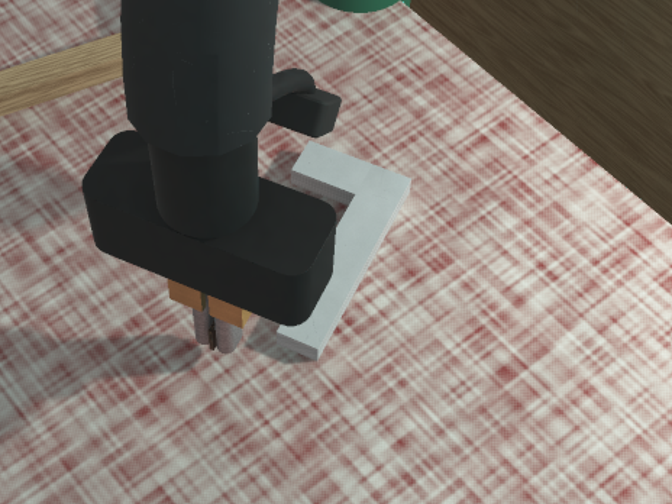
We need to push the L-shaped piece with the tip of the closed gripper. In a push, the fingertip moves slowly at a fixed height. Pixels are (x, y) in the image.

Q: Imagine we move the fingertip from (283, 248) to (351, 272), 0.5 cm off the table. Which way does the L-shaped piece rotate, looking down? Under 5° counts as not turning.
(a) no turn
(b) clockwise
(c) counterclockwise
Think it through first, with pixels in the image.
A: In the image, it goes mostly right.
The center of mass is at (342, 237).
The push's line passes below the center of mass.
Pushing right, below the center of mass, turns it counterclockwise.
Answer: c
